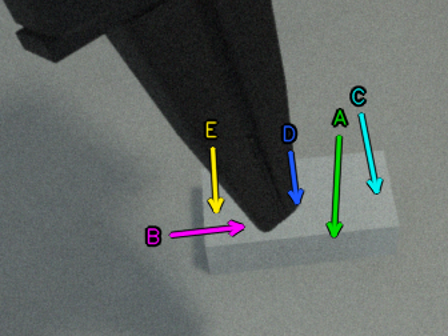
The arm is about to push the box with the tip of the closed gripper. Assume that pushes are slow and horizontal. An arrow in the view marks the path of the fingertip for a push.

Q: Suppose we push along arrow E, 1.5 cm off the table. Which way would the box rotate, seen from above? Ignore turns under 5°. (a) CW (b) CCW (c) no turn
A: b
